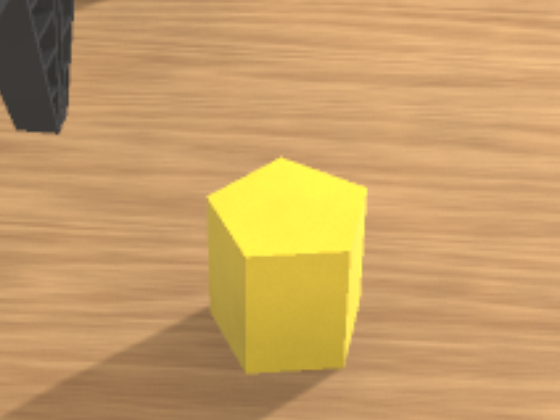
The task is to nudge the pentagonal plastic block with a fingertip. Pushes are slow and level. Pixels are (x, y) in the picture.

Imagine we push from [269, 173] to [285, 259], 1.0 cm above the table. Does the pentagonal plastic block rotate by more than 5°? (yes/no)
no
